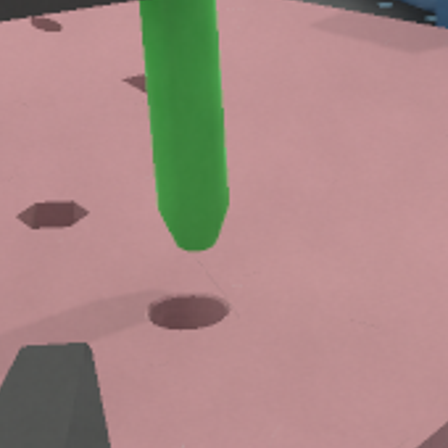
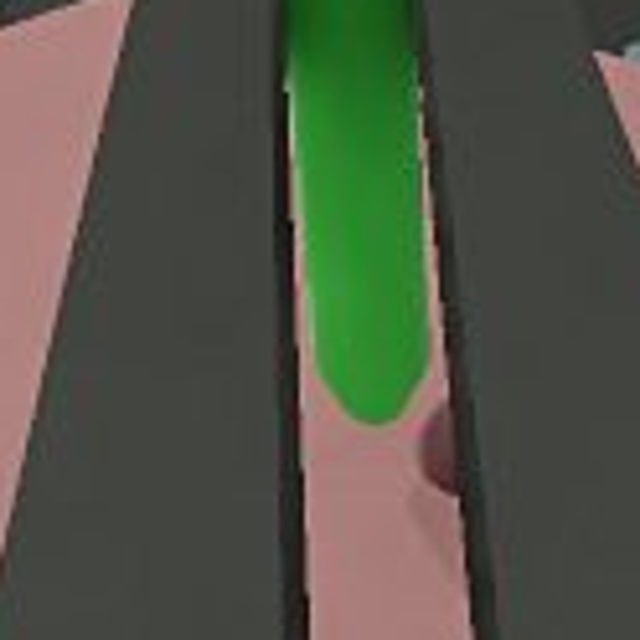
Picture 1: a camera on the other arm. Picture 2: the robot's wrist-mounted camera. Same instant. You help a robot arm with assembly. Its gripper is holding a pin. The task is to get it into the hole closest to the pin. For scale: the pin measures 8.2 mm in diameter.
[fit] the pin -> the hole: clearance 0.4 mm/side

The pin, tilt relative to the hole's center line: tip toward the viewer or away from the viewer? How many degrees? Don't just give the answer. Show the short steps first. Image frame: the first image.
If it were straight, the pin would be seen about 65° from end-on
It's seen about 56° from end-on
Its top leans 65 - 56 = 9° toward the viewer, so its tip points away from the viewer
So: Away, 9°

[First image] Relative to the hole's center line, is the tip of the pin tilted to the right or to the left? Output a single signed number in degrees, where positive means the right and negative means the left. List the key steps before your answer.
Tip at [196, 240]
20 mm back along its center line: [184, 88]
If it were straight, that would be at [186, 76]
The difference has a component of 3.0 px to the left
At about 9.06 px/mm, that's 3.0 / 9.06 = 0.3 mm
Its top leans asin(0.3 / 20) = 1° that way, so its tip points to the right
So: +1

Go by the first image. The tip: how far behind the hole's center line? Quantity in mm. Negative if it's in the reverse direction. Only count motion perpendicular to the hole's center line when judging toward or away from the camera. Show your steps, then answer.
The first image: tip at [196, 240], hole at [187, 310]
The second image: tip at [374, 397], hole at [480, 442]
Let g be the gap along the axis, d the offset away from the first image's camera, and s the offset to the right in the first image
s ≈ 1.5 mm
In the first image it looks 8.0 mm out along the axis: 0.9 g + 0.44 d = 8.0
In the second image it looks -6.3 mm across the axis (right is positive): -1.0 d + 0.03 s = -6.3
Solving: g = 5.8 mm, d = 6.3 mm
So: +6.3
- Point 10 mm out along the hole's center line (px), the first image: [182, 230]
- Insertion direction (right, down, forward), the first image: [0.03, 0.91, 0.42]
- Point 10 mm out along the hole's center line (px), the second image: [455, 354]
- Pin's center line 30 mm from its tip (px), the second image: [353, 94]
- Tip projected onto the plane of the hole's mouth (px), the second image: [390, 447]
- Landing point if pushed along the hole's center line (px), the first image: [199, 285]
